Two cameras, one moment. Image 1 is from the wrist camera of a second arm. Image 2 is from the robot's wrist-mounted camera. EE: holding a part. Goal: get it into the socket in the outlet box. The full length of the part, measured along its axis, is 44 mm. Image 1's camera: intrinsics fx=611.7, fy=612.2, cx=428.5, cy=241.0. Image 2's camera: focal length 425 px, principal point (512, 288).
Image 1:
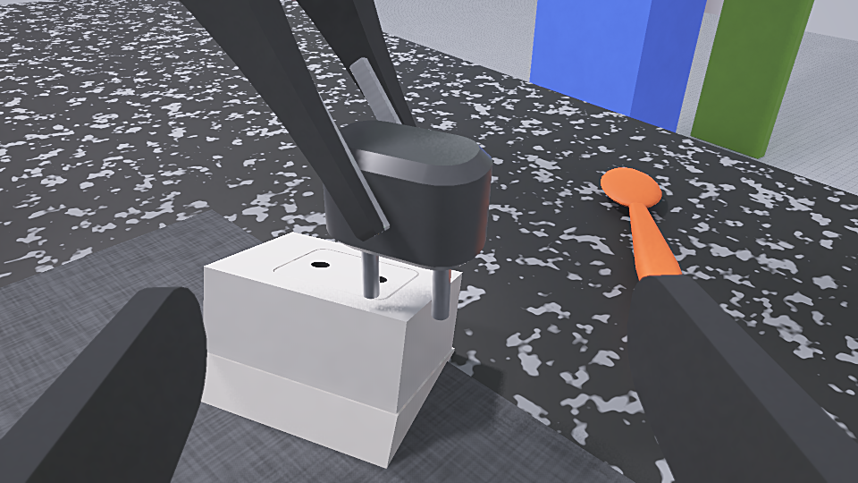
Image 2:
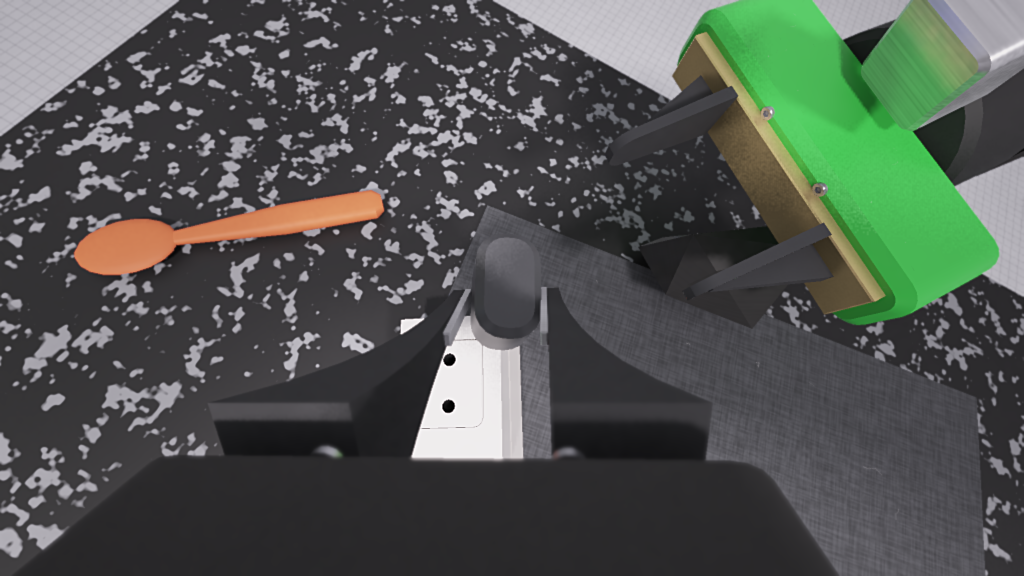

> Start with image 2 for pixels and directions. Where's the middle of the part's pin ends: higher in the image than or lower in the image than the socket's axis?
higher
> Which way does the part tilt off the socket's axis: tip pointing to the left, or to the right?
left
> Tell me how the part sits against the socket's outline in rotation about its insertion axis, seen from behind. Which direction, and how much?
Clockwise, 1.8 degrees
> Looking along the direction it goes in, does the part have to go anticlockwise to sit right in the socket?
Yes
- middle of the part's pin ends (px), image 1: (404, 305)
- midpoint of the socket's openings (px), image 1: (348, 271)
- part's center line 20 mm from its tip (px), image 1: (405, 237)
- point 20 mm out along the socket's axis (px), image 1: (353, 205)
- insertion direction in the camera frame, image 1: [-0.11, 0.95, 0.29]
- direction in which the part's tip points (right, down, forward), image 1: [-0.02, 0.85, 0.53]
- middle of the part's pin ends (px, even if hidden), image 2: (494, 316)
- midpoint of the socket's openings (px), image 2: (449, 382)
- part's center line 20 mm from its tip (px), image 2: (500, 302)
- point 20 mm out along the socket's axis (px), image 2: (435, 377)
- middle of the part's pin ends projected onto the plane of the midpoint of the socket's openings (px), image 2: (495, 318)
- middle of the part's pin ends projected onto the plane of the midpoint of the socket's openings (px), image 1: (403, 317)
